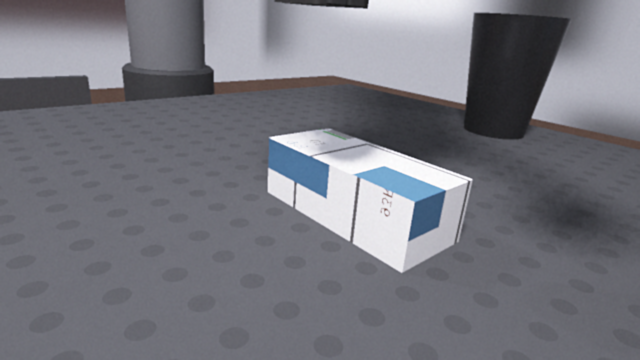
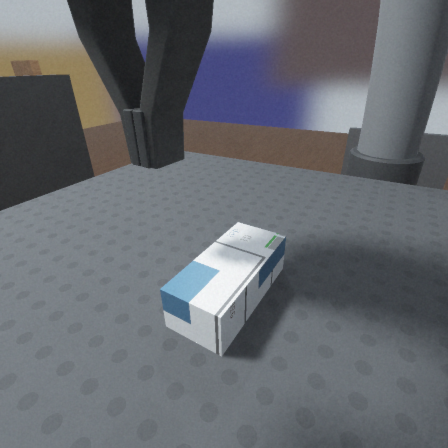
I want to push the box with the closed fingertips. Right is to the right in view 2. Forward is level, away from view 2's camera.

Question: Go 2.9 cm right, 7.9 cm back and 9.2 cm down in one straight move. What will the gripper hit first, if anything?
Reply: The box
